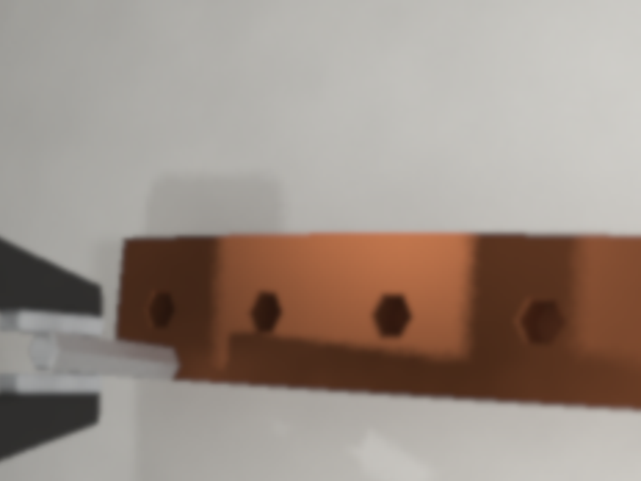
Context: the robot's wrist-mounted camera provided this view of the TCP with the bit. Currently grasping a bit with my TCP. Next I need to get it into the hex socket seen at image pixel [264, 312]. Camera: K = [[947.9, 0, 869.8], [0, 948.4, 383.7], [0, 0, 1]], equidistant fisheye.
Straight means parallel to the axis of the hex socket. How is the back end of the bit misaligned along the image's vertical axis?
Tilted up
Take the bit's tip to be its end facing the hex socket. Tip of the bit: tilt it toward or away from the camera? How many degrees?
Toward, 12°
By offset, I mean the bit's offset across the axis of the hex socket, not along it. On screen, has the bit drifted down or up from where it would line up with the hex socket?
Down
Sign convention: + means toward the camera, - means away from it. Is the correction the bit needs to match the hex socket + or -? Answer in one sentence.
The correction is +.
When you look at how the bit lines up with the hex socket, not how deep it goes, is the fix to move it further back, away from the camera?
No
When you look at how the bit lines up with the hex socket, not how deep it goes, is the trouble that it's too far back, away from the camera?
Yes
